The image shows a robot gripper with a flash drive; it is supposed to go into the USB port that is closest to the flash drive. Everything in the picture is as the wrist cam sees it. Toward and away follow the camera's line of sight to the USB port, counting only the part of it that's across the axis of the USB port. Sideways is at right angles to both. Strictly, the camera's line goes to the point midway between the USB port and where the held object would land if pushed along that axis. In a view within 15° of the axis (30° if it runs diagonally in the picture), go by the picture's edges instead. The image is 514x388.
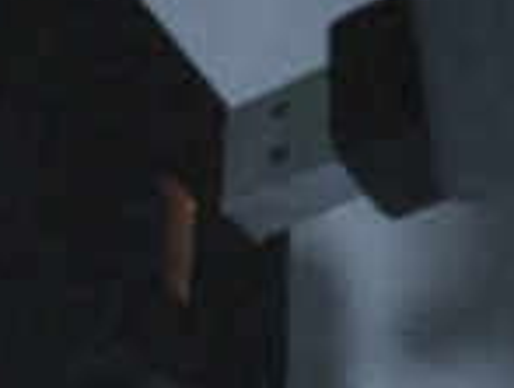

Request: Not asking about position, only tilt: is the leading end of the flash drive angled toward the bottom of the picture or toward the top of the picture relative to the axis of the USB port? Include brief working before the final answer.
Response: Leading end at (239, 175)
10 mm back along its center line: (339, 131)
If it were straight, that would be at (344, 137)
The difference has a component of 7.2 px toward the top of the picture
At about 12.72 px/mm, that's 7.2 / 12.72 = 0.6 mm
Its rear end leans asin(0.6 / 10) = 3° that way, so its leading end points toward the bottom of the picture
Final answer: down
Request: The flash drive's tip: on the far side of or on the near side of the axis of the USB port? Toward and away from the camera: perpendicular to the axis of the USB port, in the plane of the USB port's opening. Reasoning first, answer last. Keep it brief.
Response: Leading end at (239, 175), USB port at (174, 236)
Gap along the axis ≈ 10.1 mm
Pushed straight in, it lands at (139, 211)
Its miss has a component of 21.1 px to the near side
Scale that way ≈ 5.68 px/mm
Offset = 21.1 / 5.68 = 3.7 mm
Final answer: near side
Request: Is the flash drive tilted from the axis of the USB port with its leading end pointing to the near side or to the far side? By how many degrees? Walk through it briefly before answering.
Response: Leading end at (239, 175)
10 mm back along its center line: (339, 131)
If it were straight, that would be at (344, 137)
The difference has a component of 1.6 px to the near side
At about 3.77 px/mm, that's 1.6 / 3.77 = 0.4 mm
Its rear end leans asin(0.4 / 10) = 2° that way, so its leading end points to the far side
Final answer: 2° to the far side
